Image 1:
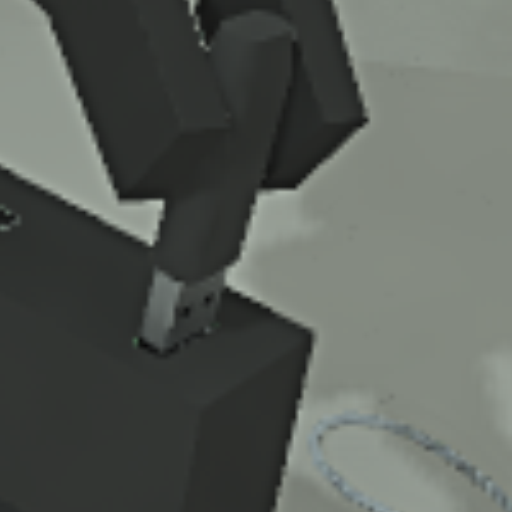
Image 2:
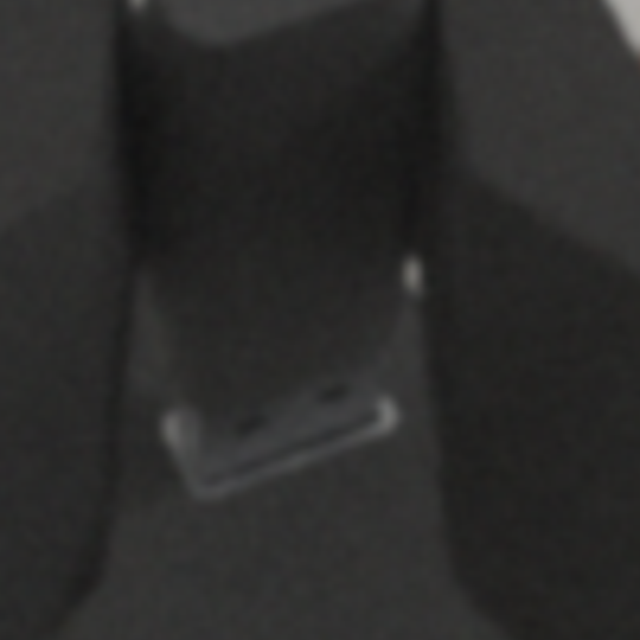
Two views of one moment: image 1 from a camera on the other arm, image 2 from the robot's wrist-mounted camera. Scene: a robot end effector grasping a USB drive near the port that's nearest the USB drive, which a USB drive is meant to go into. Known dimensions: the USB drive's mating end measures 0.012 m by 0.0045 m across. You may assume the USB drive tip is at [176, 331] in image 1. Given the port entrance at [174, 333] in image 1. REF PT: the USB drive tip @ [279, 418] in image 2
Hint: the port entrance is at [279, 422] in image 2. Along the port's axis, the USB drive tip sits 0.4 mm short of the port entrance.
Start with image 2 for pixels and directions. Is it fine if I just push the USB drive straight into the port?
Not yet. Tilt the USB drive's rear end 4° right, pivoting on its tip. Then push it straight in.
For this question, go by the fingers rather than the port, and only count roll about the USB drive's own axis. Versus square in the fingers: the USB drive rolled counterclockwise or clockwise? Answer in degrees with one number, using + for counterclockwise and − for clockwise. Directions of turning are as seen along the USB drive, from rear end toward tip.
23
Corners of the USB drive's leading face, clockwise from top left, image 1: [138, 337], [188, 310], [213, 325], [162, 353]
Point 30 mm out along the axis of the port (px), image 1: [208, 146]
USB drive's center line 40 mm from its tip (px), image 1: [243, 79]
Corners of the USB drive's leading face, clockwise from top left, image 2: [174, 422], [353, 354], [383, 413], [202, 483]
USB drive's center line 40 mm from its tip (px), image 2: [276, 59]
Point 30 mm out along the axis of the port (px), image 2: [313, 197]
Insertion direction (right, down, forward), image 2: [-0.06, 0.63, 0.77]
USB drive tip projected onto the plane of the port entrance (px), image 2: [278, 420]
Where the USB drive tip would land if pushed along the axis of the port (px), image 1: [175, 333]
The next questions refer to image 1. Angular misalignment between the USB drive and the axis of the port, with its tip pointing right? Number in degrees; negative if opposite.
-4
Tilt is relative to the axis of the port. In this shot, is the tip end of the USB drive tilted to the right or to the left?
It's tilted to the left.
